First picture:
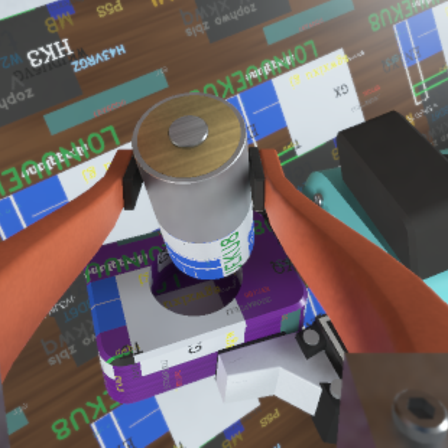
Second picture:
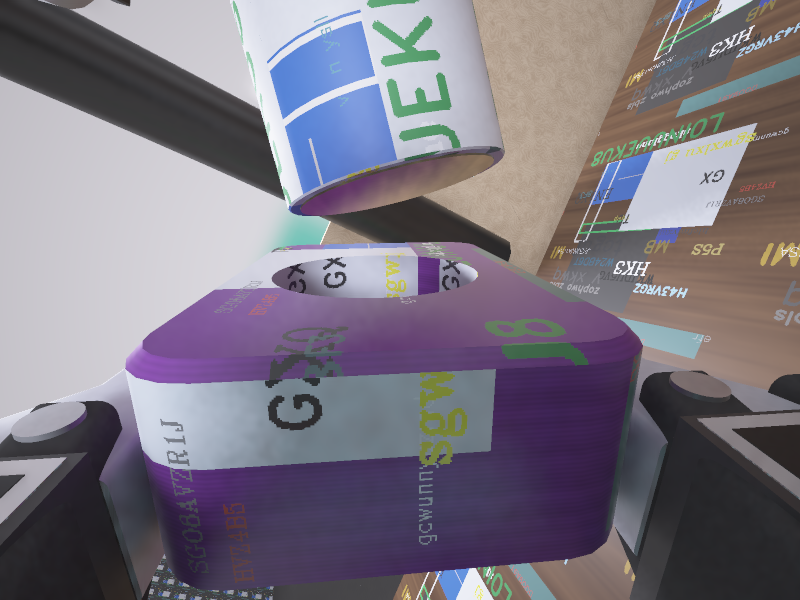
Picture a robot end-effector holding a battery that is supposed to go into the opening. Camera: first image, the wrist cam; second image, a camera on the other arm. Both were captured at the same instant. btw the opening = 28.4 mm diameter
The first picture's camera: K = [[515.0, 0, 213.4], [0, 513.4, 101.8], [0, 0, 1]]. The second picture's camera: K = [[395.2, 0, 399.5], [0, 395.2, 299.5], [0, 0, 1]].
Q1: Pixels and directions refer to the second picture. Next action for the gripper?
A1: Tilt the battery's back end 13 degrees right and 10 degrees closer to the camera, pivoting on its tip. Move the battery 3 mm left and 6 mm farther from the camera. Then slide it straight in.

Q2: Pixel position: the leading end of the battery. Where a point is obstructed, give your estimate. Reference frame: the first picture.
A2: [210, 237]

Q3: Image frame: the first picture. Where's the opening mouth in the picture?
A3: [195, 274]

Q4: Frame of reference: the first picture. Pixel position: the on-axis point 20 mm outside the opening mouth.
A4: [194, 227]

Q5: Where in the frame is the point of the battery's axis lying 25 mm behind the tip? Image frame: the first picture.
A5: [201, 192]

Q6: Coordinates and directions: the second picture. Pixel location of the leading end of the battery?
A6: [396, 189]

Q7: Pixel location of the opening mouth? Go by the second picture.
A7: [376, 271]

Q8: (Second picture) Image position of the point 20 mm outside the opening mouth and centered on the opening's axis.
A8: [372, 117]

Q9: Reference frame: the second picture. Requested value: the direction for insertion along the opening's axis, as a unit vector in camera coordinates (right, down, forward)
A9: [0.01, 0.96, 0.27]

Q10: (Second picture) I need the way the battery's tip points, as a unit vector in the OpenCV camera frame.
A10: [0.25, 0.96, 0.11]

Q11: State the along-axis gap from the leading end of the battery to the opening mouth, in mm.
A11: 11

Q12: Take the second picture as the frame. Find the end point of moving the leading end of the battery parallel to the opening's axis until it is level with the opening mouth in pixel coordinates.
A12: [397, 279]

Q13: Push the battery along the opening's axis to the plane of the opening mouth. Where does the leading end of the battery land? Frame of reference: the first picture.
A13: [210, 262]
